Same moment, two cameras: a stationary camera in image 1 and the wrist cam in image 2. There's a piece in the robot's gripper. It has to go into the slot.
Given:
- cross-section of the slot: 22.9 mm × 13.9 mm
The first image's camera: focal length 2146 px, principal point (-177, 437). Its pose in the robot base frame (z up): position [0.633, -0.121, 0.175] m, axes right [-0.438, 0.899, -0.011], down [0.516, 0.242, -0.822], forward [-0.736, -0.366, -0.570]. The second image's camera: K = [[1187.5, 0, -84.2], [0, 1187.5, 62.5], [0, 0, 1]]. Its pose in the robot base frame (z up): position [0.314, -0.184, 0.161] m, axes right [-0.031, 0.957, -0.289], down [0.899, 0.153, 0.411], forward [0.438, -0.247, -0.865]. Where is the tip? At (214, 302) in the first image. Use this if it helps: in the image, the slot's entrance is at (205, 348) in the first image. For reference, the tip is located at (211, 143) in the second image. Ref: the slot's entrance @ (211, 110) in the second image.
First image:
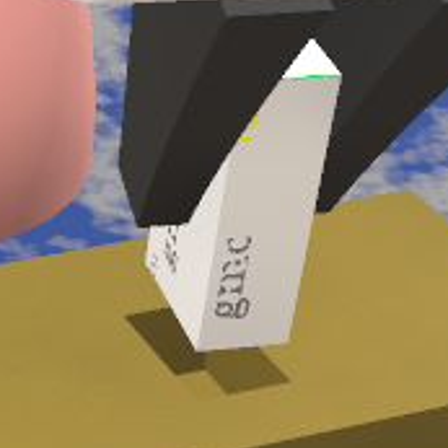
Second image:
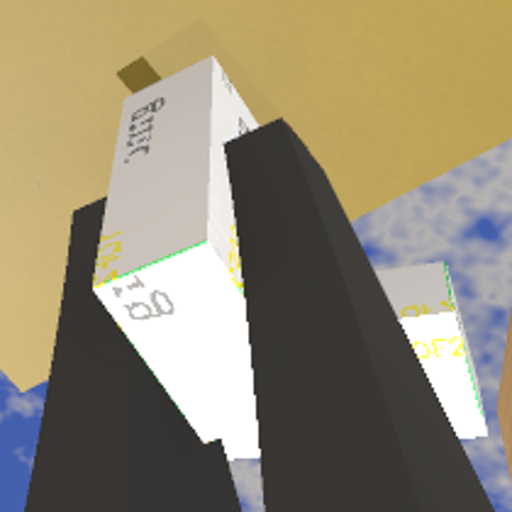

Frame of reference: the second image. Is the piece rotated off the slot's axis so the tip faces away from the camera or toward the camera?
Toward
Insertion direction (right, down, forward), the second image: [0.29, -0.41, 0.86]
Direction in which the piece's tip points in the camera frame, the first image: [-0.03, 0.79, 0.61]
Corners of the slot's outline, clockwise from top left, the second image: (115, 73), (200, 17), (308, 149), (220, 198)

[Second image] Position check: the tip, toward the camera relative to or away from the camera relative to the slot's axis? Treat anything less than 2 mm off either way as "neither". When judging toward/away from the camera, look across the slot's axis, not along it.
neither
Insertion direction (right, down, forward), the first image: [0.01, 0.82, 0.57]
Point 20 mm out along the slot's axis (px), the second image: (198, 186)
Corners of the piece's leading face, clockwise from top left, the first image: (145, 262), (231, 255), (287, 344), (196, 352)
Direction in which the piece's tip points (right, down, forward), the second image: [0.23, -0.44, 0.87]
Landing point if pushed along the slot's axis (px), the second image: (216, 115)
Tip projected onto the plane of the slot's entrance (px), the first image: (209, 351)
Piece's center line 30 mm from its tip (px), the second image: (207, 287)
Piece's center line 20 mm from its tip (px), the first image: (236, 173)

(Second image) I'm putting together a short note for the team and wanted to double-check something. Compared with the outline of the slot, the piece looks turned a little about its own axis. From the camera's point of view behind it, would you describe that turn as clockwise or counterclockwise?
Clockwise

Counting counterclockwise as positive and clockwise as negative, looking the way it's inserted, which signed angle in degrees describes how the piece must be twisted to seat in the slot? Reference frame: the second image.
7°
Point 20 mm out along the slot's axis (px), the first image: (219, 219)
